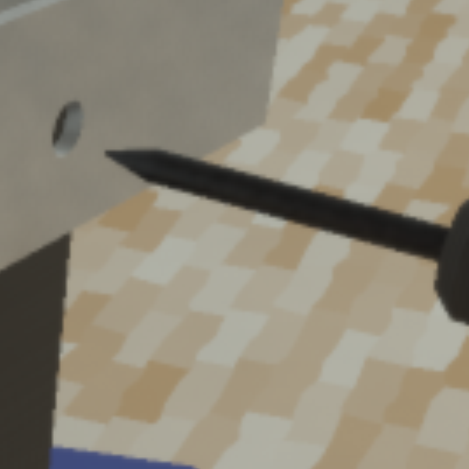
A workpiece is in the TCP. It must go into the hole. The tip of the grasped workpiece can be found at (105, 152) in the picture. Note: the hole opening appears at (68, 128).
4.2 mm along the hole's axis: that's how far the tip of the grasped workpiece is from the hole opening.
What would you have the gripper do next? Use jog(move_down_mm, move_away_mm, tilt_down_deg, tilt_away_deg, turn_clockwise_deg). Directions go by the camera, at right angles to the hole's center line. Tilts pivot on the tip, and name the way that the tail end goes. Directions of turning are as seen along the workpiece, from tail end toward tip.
jog(-1.2, -0.6, 1, -9, 0)

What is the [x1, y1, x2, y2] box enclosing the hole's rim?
[52, 100, 83, 155]

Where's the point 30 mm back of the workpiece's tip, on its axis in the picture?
(423, 239)

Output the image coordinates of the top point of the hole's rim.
(76, 100)

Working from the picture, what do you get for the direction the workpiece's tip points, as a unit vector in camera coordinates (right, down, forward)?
[-0.87, -0.32, 0.37]

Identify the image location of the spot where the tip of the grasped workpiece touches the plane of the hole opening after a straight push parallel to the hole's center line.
(67, 141)

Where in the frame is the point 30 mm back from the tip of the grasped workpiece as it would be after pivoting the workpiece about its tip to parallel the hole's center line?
(408, 241)
